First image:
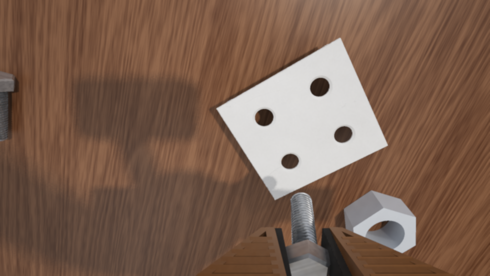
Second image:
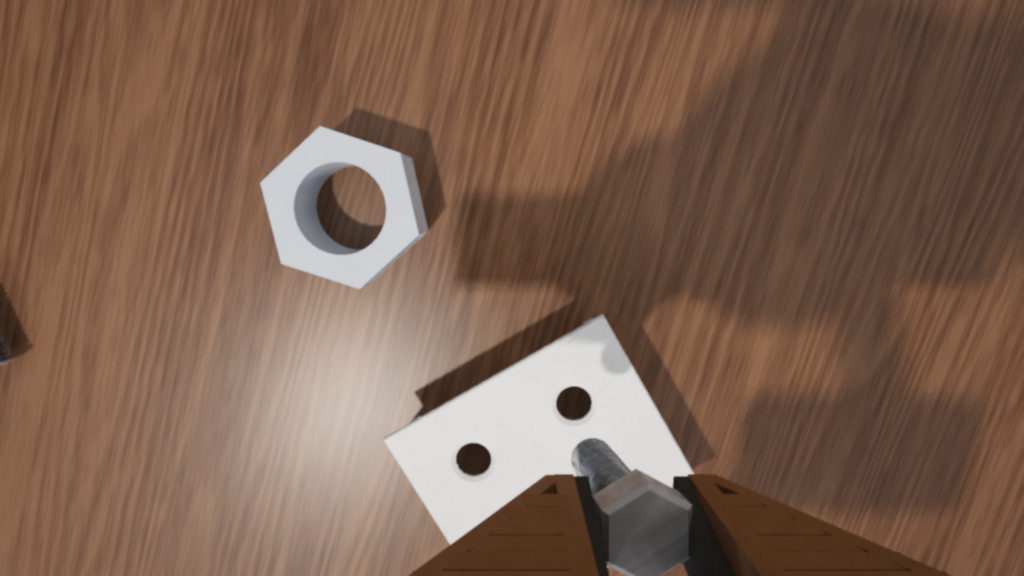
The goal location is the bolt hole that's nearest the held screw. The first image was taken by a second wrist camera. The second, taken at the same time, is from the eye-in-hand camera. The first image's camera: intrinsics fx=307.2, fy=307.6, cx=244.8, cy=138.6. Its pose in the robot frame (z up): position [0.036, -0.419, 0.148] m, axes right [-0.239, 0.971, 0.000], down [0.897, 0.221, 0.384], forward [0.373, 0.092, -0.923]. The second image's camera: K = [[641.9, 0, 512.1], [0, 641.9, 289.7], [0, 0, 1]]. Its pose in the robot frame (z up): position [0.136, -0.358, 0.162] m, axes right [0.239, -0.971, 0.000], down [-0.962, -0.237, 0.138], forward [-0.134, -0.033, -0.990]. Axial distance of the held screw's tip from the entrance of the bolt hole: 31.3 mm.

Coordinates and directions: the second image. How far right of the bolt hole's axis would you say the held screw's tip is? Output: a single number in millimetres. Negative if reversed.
0
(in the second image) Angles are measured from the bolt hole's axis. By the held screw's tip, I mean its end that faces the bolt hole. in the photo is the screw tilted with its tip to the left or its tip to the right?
left
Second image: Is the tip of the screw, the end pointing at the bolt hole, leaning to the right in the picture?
No
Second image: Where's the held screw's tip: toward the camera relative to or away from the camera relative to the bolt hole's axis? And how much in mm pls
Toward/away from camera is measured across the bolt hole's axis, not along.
0 mm
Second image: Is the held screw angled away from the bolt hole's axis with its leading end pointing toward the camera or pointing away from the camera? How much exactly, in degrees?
Away, 2°
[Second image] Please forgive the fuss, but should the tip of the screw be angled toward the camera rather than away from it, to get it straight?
Yes
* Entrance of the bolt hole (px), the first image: (290, 162)
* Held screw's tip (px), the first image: (301, 200)
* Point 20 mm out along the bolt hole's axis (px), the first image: (296, 184)
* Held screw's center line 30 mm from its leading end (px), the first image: (306, 265)
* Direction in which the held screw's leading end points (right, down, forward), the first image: [0.11, -0.45, 0.88]
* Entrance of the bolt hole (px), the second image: (574, 404)
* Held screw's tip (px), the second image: (591, 458)
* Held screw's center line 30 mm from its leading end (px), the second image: (642, 527)
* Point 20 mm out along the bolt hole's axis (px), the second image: (583, 435)
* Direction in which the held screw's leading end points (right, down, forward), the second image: [-0.11, -0.06, 0.99]
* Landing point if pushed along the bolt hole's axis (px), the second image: (574, 404)
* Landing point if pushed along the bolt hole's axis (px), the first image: (290, 162)
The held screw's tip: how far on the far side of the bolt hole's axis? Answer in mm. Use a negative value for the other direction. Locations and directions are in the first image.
0
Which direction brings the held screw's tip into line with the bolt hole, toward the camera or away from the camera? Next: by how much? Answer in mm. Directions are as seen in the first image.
0 mm
